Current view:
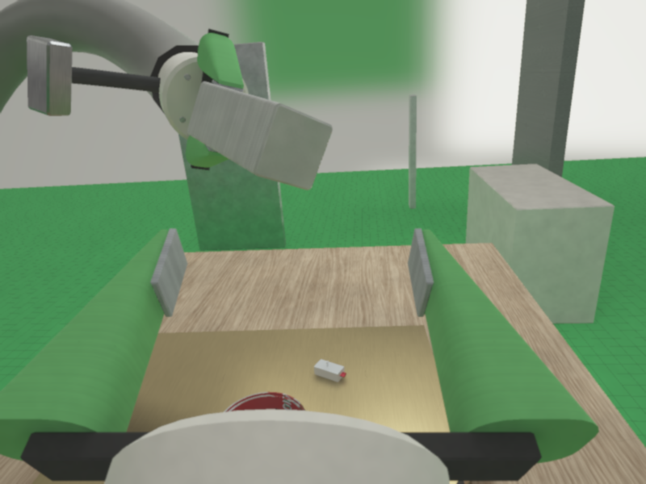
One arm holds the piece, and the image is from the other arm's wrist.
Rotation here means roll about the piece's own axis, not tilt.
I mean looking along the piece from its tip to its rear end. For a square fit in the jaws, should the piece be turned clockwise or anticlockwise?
anticlockwise

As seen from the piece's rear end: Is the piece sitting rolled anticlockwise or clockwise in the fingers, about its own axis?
anticlockwise

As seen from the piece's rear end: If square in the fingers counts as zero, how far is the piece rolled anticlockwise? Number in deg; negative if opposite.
+10.8
